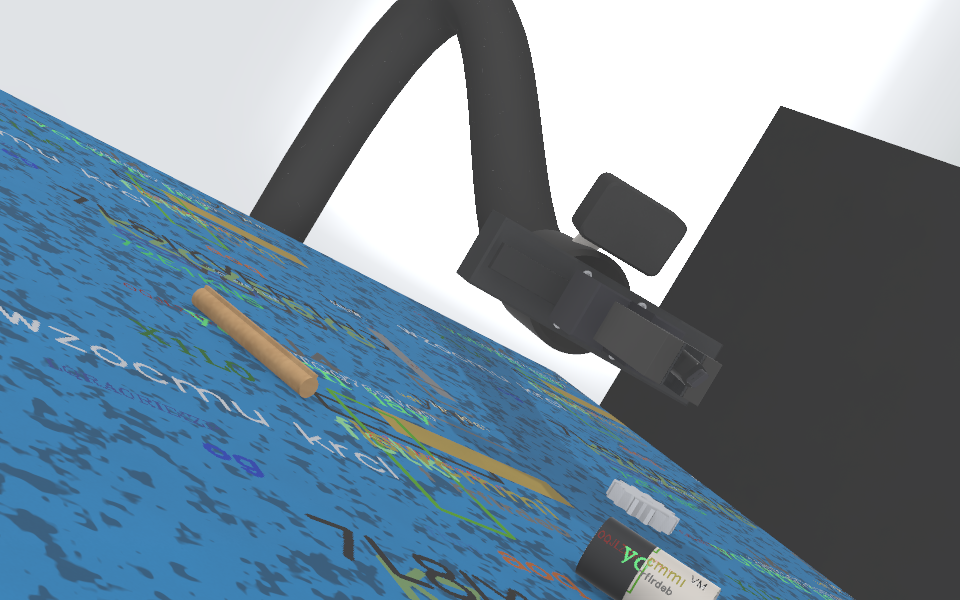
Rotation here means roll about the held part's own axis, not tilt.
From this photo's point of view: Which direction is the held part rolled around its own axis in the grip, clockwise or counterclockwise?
Clockwise

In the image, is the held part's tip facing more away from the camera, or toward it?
Toward
